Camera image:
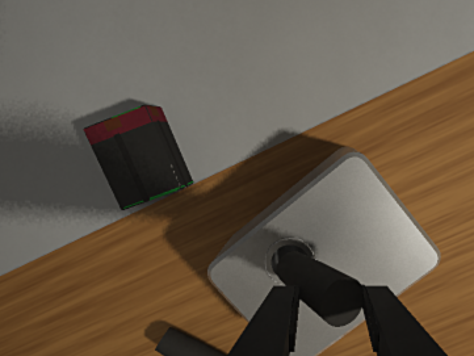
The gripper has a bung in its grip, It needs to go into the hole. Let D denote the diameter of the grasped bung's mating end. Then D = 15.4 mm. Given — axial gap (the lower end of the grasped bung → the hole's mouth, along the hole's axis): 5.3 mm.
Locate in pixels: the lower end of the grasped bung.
[291, 267]
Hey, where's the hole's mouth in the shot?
[290, 262]
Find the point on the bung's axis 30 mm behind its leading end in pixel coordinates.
[330, 293]
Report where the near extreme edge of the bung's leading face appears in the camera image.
[294, 251]
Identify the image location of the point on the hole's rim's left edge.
[271, 259]
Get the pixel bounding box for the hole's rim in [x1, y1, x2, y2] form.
[271, 244, 309, 280]
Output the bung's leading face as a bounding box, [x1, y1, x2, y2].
[276, 251, 306, 283]
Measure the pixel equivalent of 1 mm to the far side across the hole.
2.3
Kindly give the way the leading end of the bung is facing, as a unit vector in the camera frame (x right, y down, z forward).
[-0.49, -0.15, 0.86]
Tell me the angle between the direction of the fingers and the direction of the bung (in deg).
29°
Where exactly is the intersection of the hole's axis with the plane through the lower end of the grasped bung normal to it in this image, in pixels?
[289, 267]
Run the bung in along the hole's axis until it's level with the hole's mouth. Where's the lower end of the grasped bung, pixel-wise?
[292, 262]
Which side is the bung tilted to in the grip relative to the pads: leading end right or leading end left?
Left
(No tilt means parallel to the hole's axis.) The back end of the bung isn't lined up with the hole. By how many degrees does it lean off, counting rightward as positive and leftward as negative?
+28°
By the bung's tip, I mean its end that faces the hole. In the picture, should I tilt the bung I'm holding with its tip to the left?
No
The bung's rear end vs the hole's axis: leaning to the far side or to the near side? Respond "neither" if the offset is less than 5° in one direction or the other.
Near side
